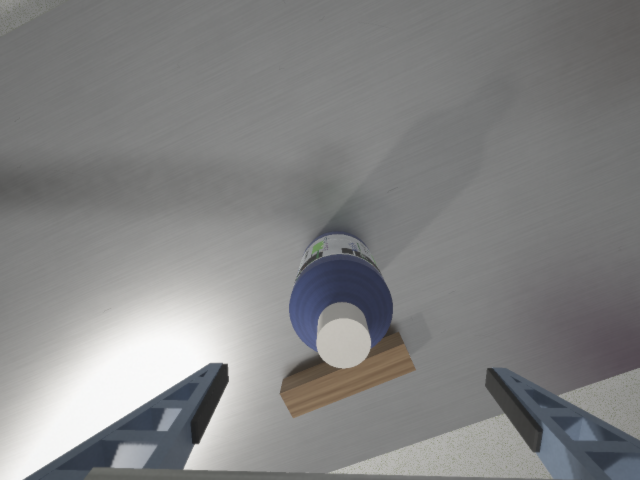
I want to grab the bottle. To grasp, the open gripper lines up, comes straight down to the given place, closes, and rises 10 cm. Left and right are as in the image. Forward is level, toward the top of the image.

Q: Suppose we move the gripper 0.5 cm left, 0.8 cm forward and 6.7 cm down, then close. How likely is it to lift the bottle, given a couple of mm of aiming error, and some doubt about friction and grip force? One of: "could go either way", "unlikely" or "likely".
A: unlikely

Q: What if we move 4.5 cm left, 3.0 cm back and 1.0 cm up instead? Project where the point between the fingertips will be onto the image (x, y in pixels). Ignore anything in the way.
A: [226, 466]

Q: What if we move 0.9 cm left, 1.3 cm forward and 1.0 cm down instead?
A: [331, 327]

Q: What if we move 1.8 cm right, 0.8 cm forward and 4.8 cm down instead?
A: [385, 301]
